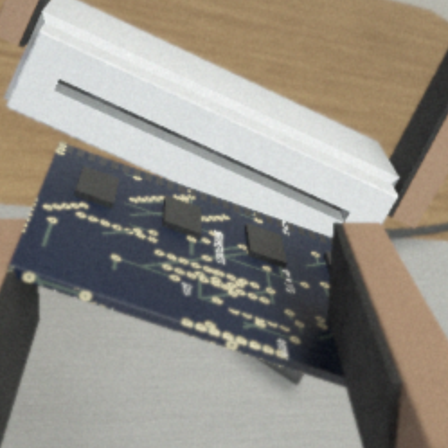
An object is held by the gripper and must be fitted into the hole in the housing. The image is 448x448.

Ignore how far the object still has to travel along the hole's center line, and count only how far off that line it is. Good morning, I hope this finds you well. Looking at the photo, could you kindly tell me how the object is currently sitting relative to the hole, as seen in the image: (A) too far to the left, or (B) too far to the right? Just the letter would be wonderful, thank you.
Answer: B
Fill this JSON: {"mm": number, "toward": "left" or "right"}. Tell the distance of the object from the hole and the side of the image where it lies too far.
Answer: {"mm": 3.5, "toward": "right"}
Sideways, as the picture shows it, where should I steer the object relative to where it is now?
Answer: Further left
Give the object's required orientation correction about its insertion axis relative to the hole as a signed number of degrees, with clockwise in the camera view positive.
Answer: 5°
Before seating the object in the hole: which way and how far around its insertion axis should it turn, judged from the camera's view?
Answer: clockwise 5°
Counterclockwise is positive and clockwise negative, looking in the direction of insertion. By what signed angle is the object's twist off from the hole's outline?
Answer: +5°
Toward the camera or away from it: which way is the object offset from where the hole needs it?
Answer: Away
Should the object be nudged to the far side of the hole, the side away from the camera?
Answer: No
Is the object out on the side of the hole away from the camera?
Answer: Yes
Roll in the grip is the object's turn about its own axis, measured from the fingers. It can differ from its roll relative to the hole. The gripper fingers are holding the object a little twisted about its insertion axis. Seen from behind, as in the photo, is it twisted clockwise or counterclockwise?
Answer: Clockwise
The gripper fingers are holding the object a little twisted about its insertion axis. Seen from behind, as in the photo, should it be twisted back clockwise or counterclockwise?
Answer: Counterclockwise
